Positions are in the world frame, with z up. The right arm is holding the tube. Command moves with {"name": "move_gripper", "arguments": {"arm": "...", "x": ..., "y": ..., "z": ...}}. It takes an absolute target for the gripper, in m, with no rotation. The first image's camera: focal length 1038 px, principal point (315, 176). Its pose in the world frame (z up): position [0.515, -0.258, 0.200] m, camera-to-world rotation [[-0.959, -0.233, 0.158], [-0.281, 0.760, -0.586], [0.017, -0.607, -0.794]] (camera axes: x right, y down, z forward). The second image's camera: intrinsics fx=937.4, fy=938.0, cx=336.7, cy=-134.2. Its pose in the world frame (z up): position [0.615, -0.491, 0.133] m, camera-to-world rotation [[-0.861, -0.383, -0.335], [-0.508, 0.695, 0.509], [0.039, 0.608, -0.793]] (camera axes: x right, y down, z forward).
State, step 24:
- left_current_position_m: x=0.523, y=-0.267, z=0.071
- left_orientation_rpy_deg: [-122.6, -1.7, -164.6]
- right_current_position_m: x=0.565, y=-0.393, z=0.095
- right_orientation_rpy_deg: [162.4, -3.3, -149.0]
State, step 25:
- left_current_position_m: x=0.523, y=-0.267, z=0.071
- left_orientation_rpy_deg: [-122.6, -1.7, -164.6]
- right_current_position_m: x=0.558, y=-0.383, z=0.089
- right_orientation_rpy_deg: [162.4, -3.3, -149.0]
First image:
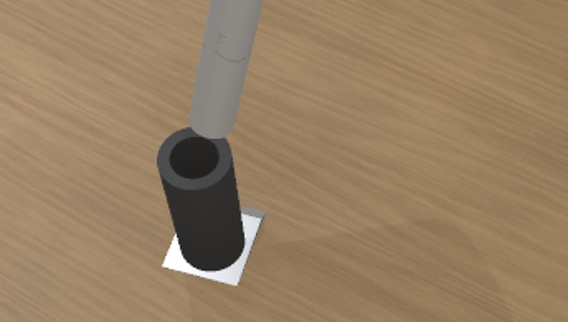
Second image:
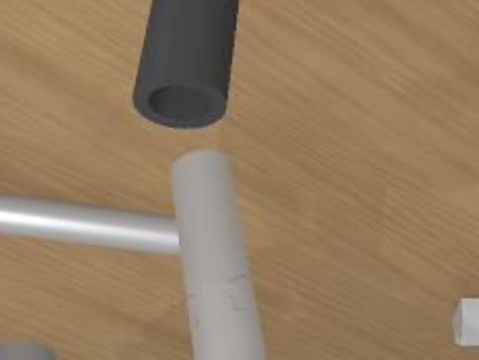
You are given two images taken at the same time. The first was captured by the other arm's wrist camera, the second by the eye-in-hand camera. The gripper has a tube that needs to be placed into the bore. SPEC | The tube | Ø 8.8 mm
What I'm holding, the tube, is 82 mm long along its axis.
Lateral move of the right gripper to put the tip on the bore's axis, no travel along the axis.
{"name": "move_gripper", "arguments": {"arm": "right", "x": 0.562, "y": -0.381, "z": 0.089}}
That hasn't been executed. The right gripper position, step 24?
x=0.565, y=-0.393, z=0.095
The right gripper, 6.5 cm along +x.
{"name": "move_gripper", "arguments": {"arm": "right", "x": 0.623, "y": -0.383, "z": 0.089}}
